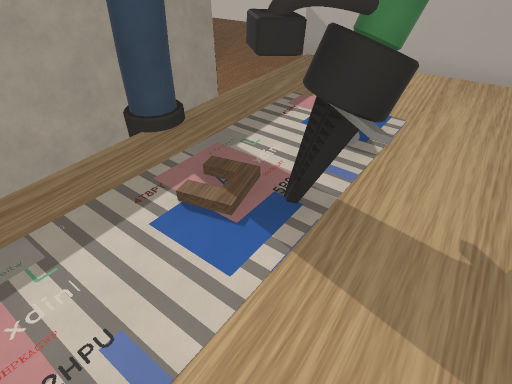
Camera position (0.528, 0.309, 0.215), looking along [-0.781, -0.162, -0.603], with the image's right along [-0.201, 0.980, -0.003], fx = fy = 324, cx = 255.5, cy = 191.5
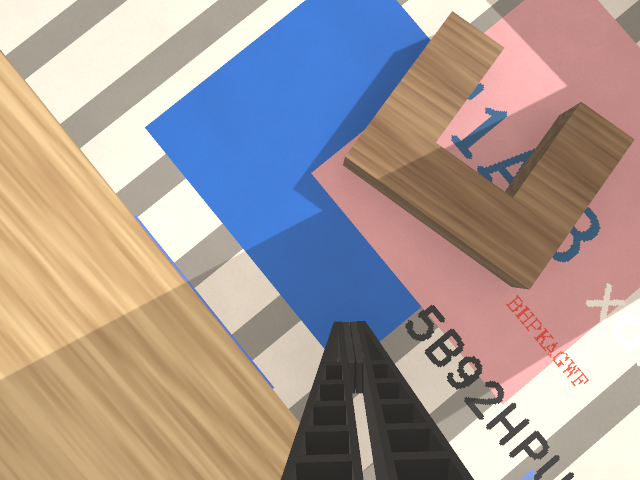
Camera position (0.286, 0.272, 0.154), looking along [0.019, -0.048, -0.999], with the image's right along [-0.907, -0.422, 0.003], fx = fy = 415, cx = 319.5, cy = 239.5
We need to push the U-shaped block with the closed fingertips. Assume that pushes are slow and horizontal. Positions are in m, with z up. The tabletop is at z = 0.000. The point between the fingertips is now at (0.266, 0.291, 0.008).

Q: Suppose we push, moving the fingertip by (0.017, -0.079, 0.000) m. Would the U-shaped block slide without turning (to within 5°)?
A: No.

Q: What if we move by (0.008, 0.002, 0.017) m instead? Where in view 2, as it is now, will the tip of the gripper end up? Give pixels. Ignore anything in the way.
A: (326, 339)

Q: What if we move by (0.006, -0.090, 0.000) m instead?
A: (440, 98)
